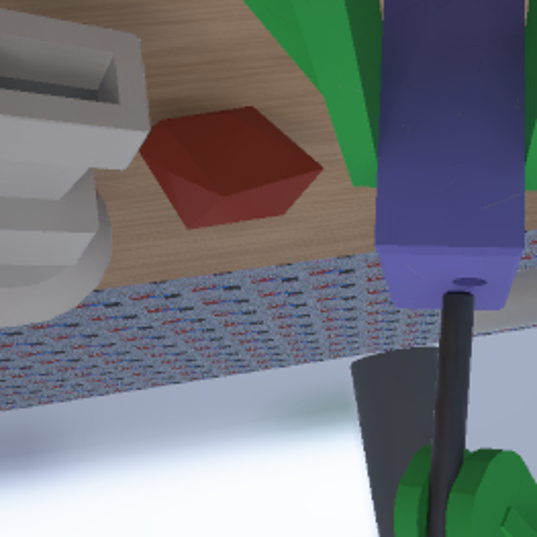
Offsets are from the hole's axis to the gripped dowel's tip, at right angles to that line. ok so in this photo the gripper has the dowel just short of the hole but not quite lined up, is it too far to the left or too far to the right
too far to the left
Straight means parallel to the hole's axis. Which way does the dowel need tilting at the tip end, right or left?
Left
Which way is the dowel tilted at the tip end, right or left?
Right
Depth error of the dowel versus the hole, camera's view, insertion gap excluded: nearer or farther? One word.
farther
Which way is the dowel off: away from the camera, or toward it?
away
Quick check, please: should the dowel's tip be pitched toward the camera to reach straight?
No
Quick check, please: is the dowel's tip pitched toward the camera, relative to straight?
Yes
